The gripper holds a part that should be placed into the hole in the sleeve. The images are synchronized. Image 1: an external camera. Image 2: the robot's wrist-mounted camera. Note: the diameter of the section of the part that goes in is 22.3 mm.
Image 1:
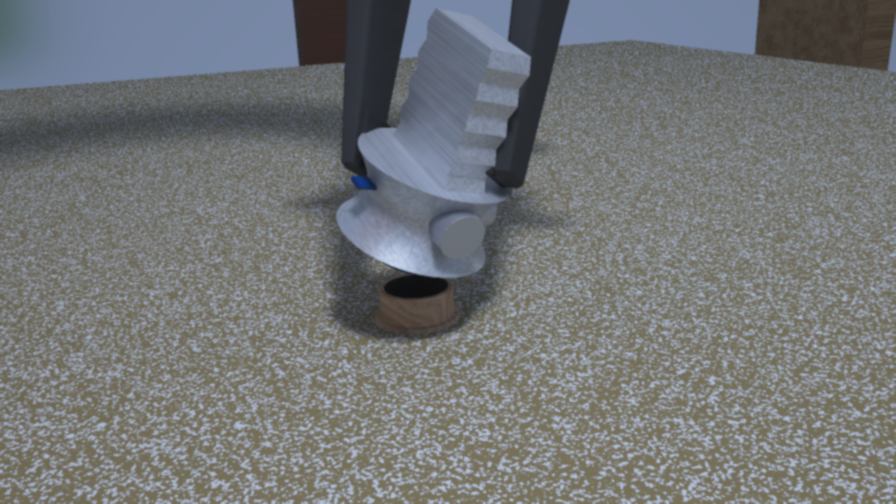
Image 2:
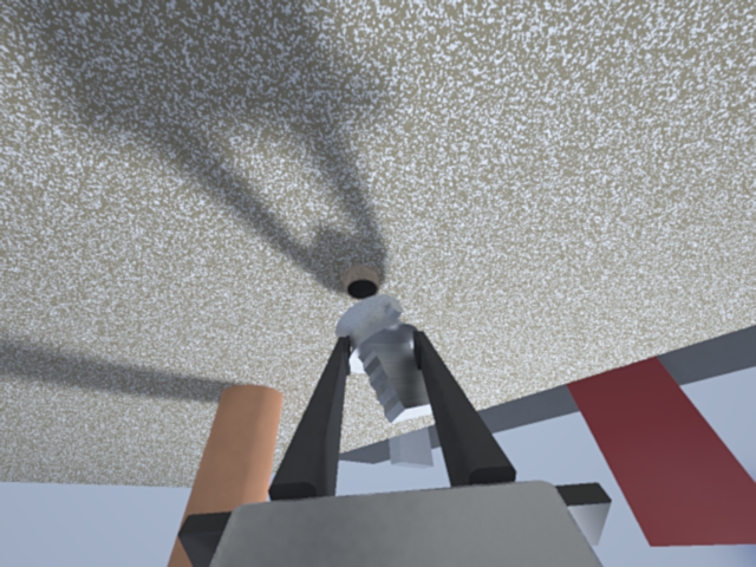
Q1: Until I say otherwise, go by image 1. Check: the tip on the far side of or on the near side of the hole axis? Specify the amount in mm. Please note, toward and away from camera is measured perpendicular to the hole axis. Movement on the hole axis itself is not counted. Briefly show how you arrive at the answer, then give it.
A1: Image 1: tip at [404, 257], hole at [416, 286]
Image 2: tip at [364, 311], hole at [362, 289]
Let g be the gap along the axis, d the offset away from image 1's camera, and s the offset to the right in image 1
s ≈ -3.4 mm
In image 1 it looks 9.8 mm out along the axis: 0.93 g + 0.37 d = 9.8
In image 2 it looks 16.4 mm out along the axis: 0.76 g - 0.57 d - 0.32 s = 16.4
Solving: g = 13.9 mm, d = -8.4 mm
Final answer: Near side, 8.4 mm
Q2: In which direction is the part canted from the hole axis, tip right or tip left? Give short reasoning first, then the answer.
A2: Tip at [404, 257]
50 mm back along its center line: [451, 118]
If it were straight, that would be at [395, 105]
The difference has a component of 55.1 px right
At about 3.25 px/mm, that's 55.1 / 3.25 = 17.0 mm
Its back end leans asin(17.0 / 50) = 20° that way, so its tip points left
Final answer: Left
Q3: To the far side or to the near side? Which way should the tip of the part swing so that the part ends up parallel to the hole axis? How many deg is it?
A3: Near side, 9 degrees
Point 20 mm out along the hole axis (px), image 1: [413, 231]
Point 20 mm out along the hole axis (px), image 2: [362, 311]
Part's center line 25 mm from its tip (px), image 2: [379, 338]
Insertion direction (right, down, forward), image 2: [-0.06, -0.74, 0.67]
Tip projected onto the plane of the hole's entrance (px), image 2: [363, 297]
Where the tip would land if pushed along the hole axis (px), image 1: [406, 295]
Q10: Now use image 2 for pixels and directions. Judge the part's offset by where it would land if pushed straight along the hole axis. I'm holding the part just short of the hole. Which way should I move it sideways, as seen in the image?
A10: Left.
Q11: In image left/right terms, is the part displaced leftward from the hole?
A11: No
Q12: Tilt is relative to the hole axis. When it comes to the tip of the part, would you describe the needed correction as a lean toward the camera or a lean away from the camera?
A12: Toward
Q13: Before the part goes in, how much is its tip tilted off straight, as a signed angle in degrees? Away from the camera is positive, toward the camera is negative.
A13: +2°
